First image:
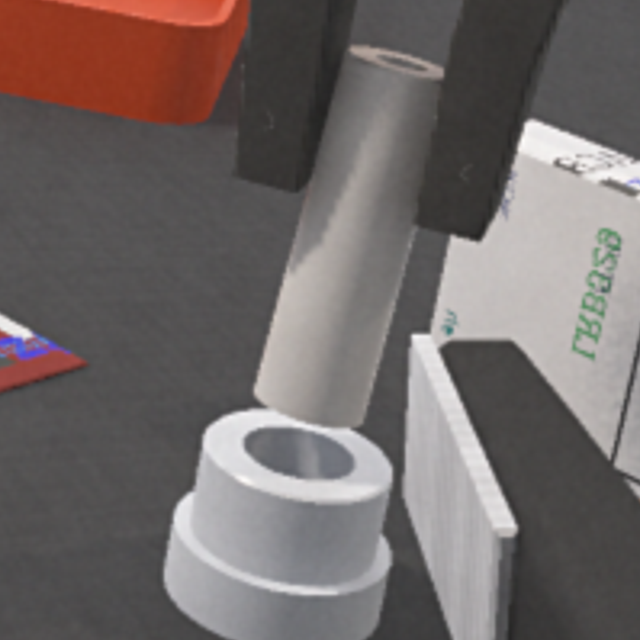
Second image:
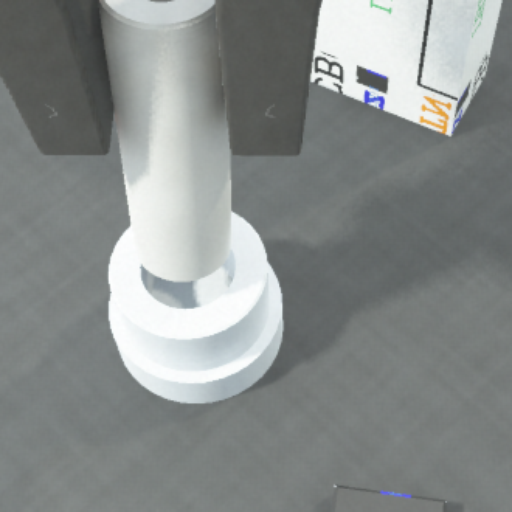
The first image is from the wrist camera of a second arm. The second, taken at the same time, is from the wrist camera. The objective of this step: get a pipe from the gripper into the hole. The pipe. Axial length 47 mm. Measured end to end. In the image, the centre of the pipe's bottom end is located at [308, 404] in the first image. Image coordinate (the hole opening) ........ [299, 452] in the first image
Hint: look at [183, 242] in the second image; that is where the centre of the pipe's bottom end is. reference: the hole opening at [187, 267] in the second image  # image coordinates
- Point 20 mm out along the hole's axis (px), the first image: [327, 310]
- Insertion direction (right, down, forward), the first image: [-0.17, 0.97, 0.20]
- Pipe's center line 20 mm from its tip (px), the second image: [175, 149]
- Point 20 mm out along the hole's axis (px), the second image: [172, 191]
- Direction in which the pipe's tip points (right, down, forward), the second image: [-0.02, 0.51, 0.86]
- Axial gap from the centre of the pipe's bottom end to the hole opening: 6.8 mm
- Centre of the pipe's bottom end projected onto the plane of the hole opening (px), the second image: [188, 266]
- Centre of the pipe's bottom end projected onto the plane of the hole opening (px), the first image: [299, 452]
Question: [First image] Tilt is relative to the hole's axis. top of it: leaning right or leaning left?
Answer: right
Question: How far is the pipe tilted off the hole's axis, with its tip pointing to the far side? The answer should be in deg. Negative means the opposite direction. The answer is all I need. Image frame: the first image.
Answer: -5
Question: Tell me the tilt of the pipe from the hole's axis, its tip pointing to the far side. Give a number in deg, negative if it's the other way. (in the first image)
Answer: -5
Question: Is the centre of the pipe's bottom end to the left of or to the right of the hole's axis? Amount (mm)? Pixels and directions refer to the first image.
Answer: 0.0 mm
